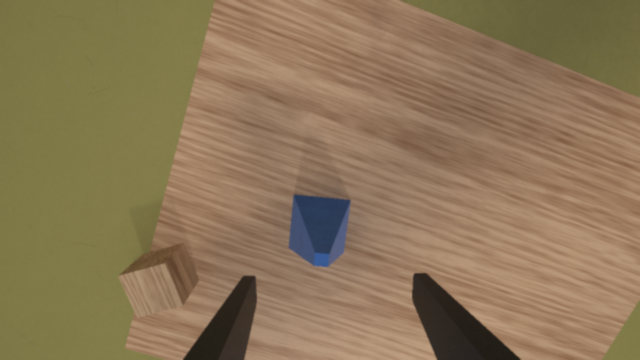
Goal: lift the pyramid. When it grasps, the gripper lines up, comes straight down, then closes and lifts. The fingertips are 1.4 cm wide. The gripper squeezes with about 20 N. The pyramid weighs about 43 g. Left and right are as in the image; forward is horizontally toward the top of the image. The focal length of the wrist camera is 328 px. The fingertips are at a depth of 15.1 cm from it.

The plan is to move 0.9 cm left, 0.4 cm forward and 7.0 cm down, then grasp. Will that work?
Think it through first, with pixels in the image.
Open fingertips: (260, 225) and (368, 223)
Their height above the table: 3.5 cm
Way in: clear.
The fingers overlap it by 1.9 cm from their tips.
Width at the pads: 2.2 cm
Once gripped, the pads press on it about 15° from head-on.
Weight: about 43 g
Center of mass: (319, 233), 0.9 cm horizontally from the middle of where it's gripped
The pads can hold that.
Answer: Yes.
